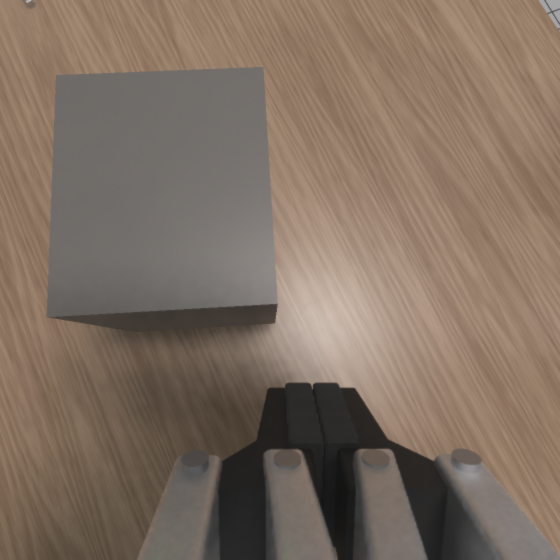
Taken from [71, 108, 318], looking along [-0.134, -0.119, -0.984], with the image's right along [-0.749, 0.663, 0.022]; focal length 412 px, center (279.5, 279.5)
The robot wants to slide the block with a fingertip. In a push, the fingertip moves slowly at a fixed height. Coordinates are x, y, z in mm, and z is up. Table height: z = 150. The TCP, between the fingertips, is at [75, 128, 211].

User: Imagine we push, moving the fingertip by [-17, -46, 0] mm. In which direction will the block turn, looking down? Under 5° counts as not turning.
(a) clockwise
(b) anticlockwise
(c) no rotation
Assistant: b

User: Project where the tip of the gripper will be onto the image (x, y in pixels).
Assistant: [242, 245]

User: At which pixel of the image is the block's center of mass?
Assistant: [187, 223]

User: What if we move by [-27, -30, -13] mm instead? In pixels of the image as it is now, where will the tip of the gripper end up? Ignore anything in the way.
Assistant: [306, 273]

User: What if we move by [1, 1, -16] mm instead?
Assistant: [303, 420]

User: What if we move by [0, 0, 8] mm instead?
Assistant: [314, 431]

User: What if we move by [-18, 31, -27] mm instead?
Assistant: [412, 448]

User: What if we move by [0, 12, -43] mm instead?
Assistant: [321, 431]

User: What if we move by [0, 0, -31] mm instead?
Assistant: [301, 409]

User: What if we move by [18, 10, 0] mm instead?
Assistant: [284, 510]

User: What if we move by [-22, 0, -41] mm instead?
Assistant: [345, 362]
